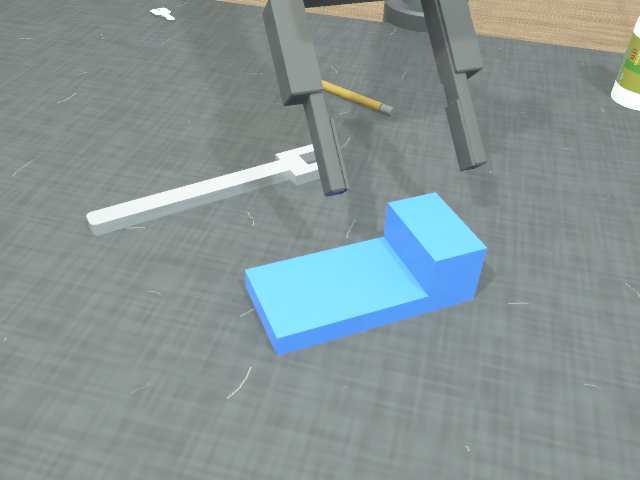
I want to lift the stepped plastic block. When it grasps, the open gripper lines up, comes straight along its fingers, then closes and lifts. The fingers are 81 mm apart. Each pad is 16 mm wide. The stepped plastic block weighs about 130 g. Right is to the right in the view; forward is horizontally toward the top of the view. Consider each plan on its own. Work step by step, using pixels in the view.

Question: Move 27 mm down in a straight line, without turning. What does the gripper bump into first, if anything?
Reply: Path of the gripper's tip: (407, 179) to (402, 215)
Height above the table: 50 mm to 24 mm
Nothing is in the way.
Answer: Nothing

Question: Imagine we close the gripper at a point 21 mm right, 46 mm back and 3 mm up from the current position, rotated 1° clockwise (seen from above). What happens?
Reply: Open fingertips: (388, 238) and (519, 211)
Their height above the table: 53 mm
Way in: clear.
Between the pads: nothing. They close 11 mm short of it.
Answer: The fingers miss it, and close on air.
